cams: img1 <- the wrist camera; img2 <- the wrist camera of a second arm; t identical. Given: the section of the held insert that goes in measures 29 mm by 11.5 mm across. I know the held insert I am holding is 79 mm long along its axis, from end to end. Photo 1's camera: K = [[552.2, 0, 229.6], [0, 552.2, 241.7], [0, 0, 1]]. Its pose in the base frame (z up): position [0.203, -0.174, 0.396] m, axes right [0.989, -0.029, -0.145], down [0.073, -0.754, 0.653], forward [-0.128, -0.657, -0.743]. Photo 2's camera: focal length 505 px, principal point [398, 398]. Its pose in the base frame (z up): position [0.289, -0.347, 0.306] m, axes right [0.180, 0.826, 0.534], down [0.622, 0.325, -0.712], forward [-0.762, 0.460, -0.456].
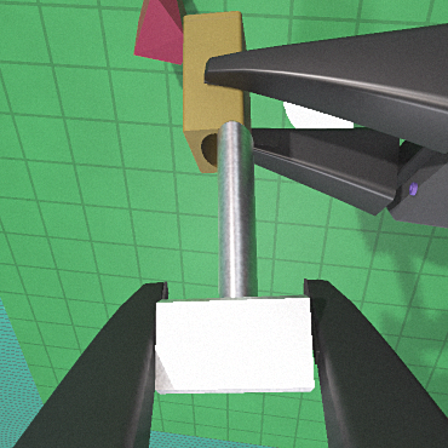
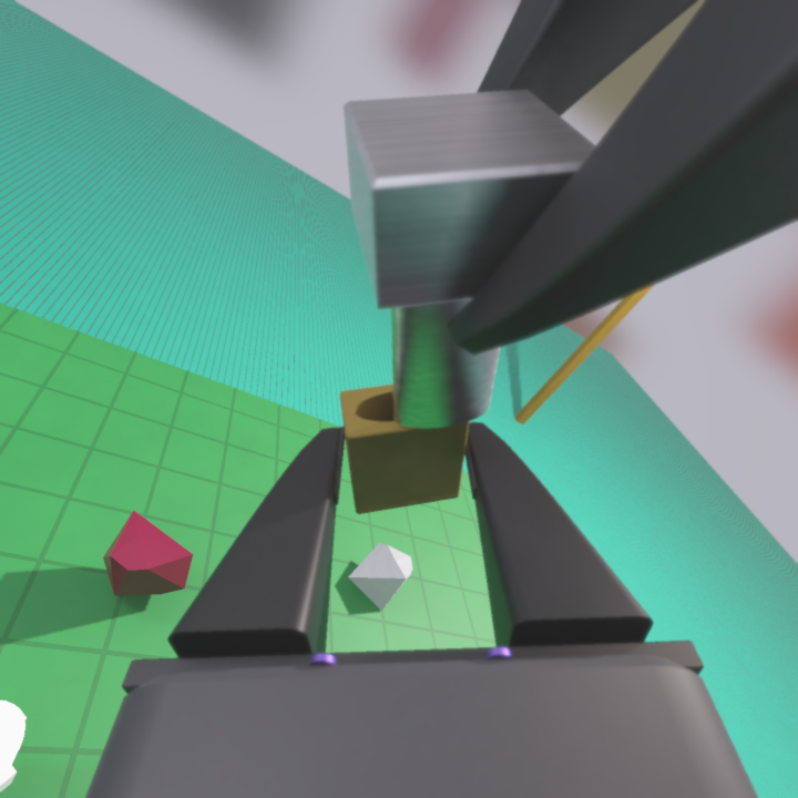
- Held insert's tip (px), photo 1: [235, 138]
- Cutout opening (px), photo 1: [220, 152]
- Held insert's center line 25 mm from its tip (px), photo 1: [237, 212]
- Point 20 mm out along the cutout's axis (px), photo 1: [221, 207]
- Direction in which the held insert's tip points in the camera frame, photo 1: [-0.02, -0.97, 0.25]
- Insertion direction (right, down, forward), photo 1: [-0.02, -0.97, 0.25]
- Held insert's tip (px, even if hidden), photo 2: [441, 414]
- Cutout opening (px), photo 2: [403, 404]
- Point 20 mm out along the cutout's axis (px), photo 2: [403, 355]
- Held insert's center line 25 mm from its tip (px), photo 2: [446, 350]
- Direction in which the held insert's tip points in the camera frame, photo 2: [0.01, 0.69, 0.72]
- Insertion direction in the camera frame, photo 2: [0.01, 0.69, 0.72]
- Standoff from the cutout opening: 0.1 mm
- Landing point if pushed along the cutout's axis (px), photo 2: [441, 415]
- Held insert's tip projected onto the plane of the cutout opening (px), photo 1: [235, 138]
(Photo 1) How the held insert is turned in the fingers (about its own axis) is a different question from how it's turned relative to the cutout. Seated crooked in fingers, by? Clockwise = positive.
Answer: -5°
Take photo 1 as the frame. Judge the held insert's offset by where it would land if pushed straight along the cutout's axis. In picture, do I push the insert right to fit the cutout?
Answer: No
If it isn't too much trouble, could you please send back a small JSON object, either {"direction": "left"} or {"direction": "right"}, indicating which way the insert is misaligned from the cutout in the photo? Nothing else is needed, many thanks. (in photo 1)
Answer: {"direction": "right"}
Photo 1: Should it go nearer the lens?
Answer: No
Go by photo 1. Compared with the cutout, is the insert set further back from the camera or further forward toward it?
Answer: Further forward
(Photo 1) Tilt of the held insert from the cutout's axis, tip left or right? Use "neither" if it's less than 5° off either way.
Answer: neither
